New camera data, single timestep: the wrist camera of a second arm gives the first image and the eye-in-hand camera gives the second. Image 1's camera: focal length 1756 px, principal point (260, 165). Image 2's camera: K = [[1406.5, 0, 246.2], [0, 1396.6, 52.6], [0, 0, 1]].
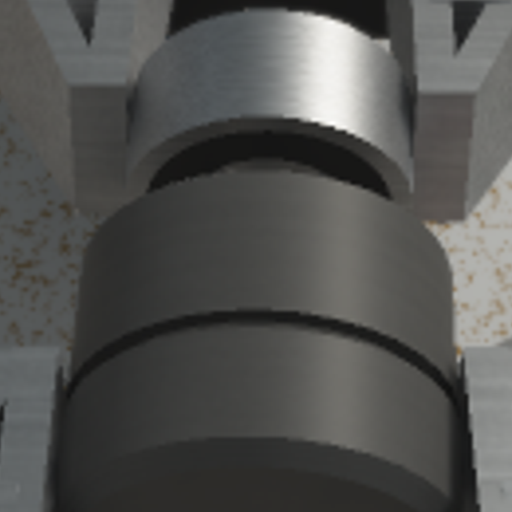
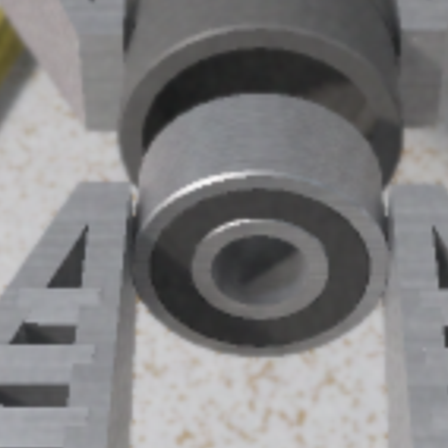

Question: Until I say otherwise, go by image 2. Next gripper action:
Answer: It's lined up and straight, so guide it straight in.
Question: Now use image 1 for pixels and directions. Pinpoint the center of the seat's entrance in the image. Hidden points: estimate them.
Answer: (266, 280)
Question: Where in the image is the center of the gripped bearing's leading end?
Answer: (268, 208)
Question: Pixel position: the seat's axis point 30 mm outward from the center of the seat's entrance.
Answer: (275, 8)
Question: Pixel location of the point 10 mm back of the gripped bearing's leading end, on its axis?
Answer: (271, 115)
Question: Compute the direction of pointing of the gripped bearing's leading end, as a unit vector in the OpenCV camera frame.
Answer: [-0.03, 0.79, -0.62]
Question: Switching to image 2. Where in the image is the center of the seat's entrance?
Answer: (260, 143)
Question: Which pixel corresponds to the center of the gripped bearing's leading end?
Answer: (260, 189)
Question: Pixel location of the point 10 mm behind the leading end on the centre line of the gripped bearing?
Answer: (260, 259)
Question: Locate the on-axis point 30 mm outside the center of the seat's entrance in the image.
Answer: (259, 362)
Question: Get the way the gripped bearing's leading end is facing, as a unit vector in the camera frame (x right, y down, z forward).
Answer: [0.01, -0.58, 0.81]
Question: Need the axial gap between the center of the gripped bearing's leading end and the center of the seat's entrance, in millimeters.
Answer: 7.3
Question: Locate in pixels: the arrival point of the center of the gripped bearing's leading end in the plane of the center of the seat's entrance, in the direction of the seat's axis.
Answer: (260, 143)
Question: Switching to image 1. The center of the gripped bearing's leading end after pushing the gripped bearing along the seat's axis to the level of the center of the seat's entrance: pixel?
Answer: (266, 280)
